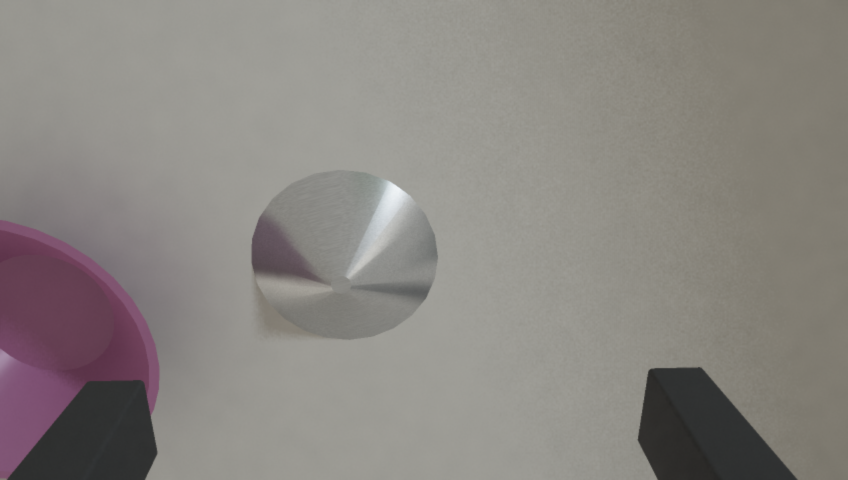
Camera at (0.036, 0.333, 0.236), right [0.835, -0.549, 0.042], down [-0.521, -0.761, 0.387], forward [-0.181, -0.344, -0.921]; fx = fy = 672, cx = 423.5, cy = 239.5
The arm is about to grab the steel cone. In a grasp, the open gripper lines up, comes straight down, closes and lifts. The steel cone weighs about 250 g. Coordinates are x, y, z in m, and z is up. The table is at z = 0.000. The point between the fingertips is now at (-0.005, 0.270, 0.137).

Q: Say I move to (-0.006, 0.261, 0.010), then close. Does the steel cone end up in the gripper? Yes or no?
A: No
